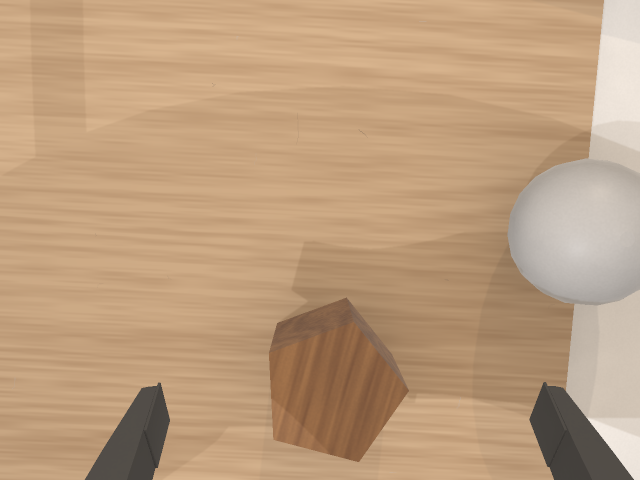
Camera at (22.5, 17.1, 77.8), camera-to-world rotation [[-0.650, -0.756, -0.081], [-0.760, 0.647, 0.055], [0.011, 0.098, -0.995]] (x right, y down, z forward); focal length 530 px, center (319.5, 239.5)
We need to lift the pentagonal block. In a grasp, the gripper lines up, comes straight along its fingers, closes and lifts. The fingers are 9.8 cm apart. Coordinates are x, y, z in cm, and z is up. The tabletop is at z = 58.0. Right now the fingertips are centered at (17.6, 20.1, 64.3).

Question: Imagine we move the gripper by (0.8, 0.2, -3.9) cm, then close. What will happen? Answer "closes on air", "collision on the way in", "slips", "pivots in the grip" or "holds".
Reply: holds
